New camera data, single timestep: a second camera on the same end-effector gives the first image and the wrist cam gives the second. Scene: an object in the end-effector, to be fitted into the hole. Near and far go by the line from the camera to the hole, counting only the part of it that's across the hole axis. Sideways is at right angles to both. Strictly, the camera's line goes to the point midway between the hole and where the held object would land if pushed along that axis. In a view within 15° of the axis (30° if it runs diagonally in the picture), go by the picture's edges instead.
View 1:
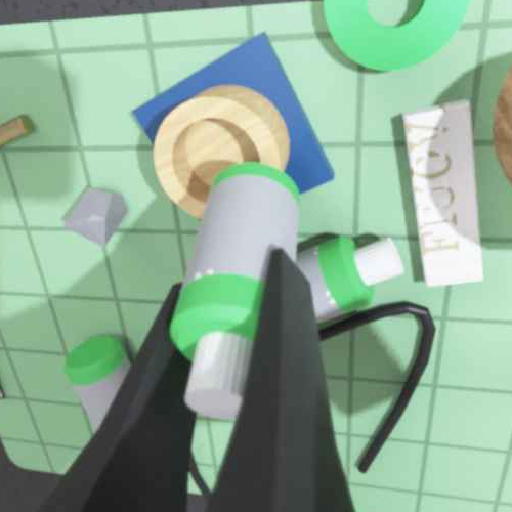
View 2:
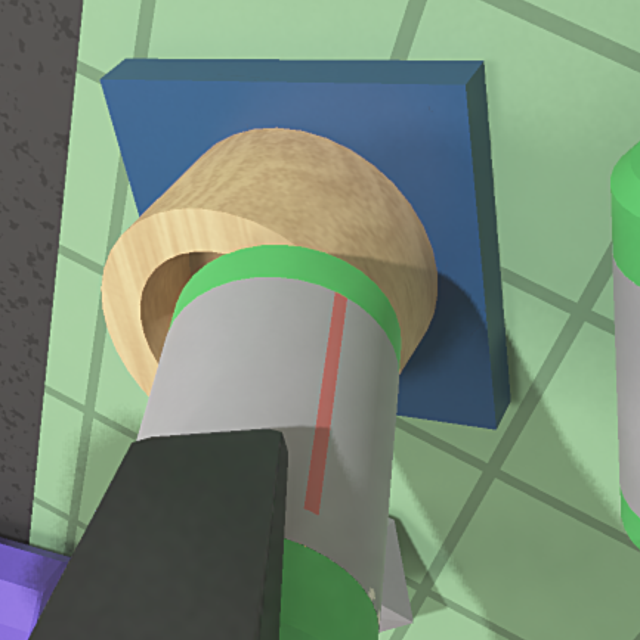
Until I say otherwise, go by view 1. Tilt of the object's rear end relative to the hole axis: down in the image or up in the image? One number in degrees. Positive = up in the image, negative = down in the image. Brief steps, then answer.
Leading end at (255, 194)
50 mm back along its center line: (227, 350)
If it were straight, that would be at (204, 292)
The difference has a component of 64.3 px down in the image
At about 4.12 px/mm, that's 64.3 / 4.12 = 15.6 mm
Its rear end leans asin(15.6 / 50) = 18° that way, so its leading end points up in the image
Answer: -18
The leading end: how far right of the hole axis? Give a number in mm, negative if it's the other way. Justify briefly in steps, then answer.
Leading end at (255, 194), hole at (215, 164)
Gap along the axis ≈ 5.6 mm
Pushed straight in, it lands at (259, 187)
Its miss has a component of 43.2 px right
Scale that way ≈ 3.39 px/mm
Offset = 43.2 / 3.39 = 12.7 mm
Answer: 12.7
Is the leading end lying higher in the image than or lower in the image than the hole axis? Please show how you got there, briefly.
Leading end at (255, 194), hole at (215, 164)
Gap along the axis ≈ 5.6 mm
Pushed straight in, it lands at (259, 187)
Its miss has a component of 20.4 px down in the image
Scale that way ≈ 3.3 px/mm
Offset = 20.4 / 3.3 = 6.2 mm
Answer: lower
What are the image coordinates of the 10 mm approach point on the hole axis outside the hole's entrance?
(205, 175)
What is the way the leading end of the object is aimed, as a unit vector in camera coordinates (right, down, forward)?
[0.12, -0.71, 0.69]
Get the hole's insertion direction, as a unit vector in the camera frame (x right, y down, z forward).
[0.20, -0.45, 0.87]
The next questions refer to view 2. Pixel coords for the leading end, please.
(288, 326)
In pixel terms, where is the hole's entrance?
(234, 345)
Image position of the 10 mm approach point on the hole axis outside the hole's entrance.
(195, 395)
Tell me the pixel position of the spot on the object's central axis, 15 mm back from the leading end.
(271, 421)
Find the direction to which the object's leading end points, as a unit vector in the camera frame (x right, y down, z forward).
[0.12, -0.71, 0.69]
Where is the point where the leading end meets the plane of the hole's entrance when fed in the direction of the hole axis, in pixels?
(309, 298)
